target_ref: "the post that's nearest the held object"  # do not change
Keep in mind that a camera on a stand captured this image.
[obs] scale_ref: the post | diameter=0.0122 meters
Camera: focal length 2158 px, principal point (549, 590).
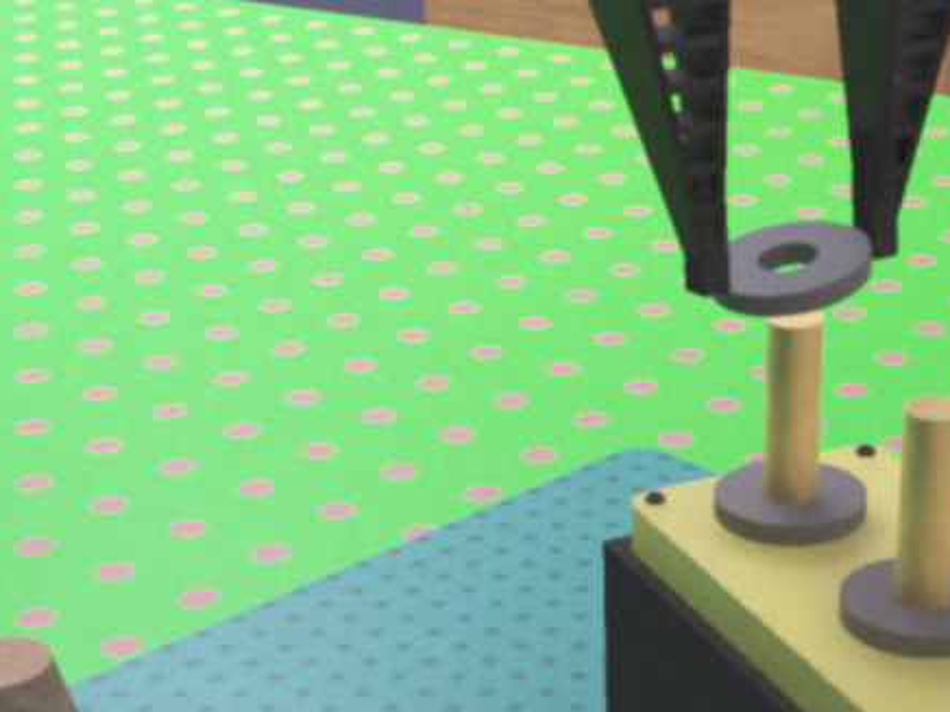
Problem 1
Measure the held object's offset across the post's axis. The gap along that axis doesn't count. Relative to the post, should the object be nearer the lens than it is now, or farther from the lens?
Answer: Farther
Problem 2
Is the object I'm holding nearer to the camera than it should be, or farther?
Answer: It's nearer than it should be.
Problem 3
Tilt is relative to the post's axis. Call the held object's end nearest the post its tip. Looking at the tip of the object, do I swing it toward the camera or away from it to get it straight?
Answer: Toward
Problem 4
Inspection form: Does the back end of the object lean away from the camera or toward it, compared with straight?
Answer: The back end leans 6° toward the camera.
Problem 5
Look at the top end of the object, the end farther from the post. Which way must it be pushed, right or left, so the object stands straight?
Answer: Right
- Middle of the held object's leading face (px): (791, 279)
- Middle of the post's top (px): (795, 317)
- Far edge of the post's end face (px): (795, 307)
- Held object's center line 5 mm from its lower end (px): (787, 257)
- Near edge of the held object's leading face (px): (791, 317)
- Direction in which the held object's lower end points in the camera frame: [0.19, 0.82, 0.54]
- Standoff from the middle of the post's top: 0.0115 m
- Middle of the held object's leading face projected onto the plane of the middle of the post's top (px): (789, 330)
